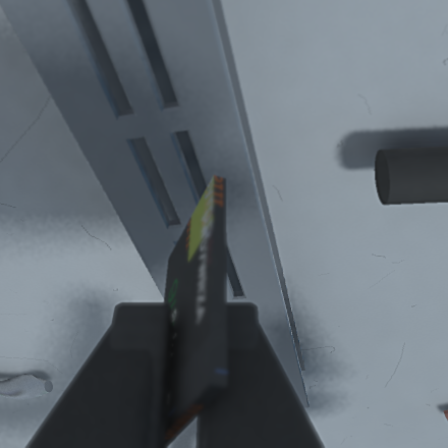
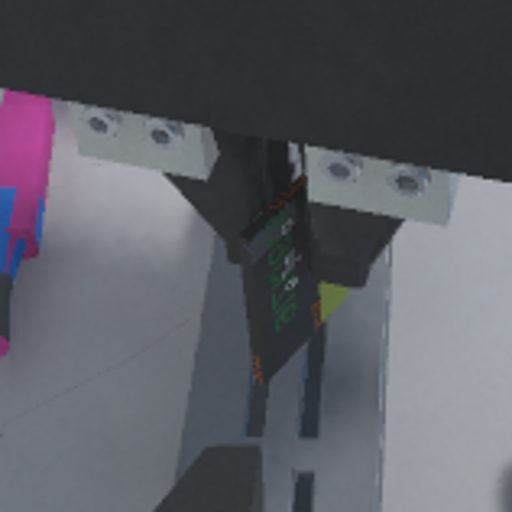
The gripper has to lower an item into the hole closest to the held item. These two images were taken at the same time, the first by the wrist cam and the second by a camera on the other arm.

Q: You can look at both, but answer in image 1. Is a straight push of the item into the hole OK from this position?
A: No. Twist the item 34° counterclockwise, as seen from its back end. Then push it straight in.
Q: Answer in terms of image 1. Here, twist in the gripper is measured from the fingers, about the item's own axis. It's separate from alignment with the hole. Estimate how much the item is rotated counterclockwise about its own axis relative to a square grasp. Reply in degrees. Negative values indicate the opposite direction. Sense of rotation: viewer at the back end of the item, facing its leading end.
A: -22
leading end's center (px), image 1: (194, 221)
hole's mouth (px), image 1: (197, 181)
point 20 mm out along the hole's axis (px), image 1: (189, 271)
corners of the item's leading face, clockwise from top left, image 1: (213, 174), (226, 177), (178, 260), (168, 257)
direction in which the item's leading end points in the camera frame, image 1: [0.00, -0.65, 0.76]
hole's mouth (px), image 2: (313, 365)
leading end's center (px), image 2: (311, 326)
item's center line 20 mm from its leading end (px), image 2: (304, 240)
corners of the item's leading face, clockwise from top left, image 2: (353, 271), (364, 277), (265, 386), (254, 379)
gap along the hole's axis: 9.8 mm
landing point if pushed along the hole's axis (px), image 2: (315, 365)
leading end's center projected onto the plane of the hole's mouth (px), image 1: (198, 181)
